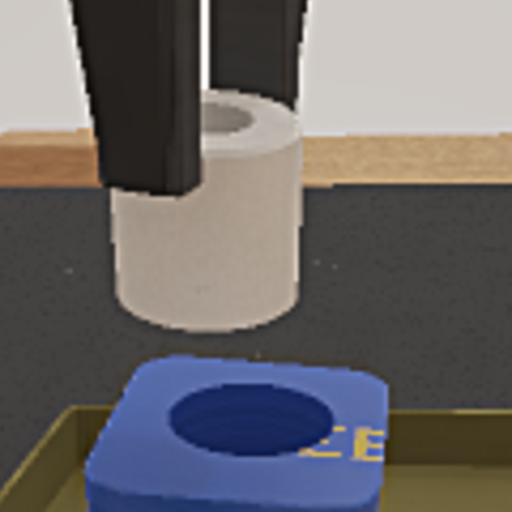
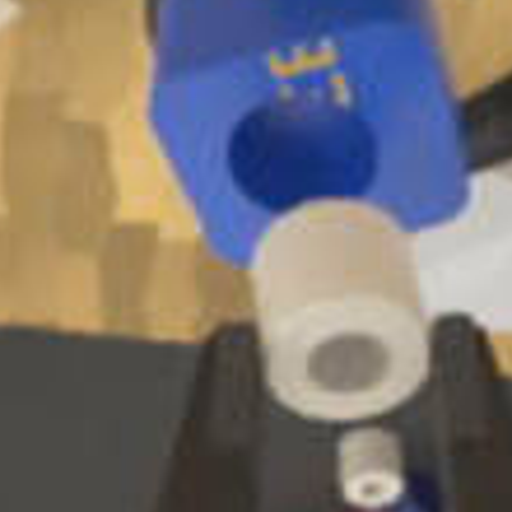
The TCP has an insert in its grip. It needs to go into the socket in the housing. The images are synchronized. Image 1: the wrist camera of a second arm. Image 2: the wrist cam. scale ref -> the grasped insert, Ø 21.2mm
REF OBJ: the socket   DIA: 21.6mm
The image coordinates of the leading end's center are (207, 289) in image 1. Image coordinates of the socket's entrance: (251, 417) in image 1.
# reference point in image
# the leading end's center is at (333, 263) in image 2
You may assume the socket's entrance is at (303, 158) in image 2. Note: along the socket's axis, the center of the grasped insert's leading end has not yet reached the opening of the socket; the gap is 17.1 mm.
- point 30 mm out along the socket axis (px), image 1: (256, 173)
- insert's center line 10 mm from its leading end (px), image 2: (341, 313)
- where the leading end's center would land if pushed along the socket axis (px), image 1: (208, 422)

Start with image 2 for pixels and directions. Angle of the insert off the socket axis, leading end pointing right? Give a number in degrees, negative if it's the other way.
-5

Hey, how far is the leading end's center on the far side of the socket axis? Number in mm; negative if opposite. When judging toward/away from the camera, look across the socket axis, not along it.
4.3

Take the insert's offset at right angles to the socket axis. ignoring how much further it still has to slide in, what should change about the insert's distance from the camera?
make it closer
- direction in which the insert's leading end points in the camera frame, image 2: [-0.15, -0.73, 0.67]
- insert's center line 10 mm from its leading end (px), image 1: (206, 204)
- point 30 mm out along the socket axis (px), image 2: (305, 307)
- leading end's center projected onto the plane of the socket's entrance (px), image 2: (330, 183)

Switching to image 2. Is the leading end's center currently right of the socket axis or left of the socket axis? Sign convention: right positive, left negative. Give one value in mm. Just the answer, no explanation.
3.7

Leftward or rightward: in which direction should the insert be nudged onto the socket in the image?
Leftward

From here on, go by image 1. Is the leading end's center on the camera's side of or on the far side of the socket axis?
camera's side

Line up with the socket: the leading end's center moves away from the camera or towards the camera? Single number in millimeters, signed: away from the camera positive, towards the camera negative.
1.5
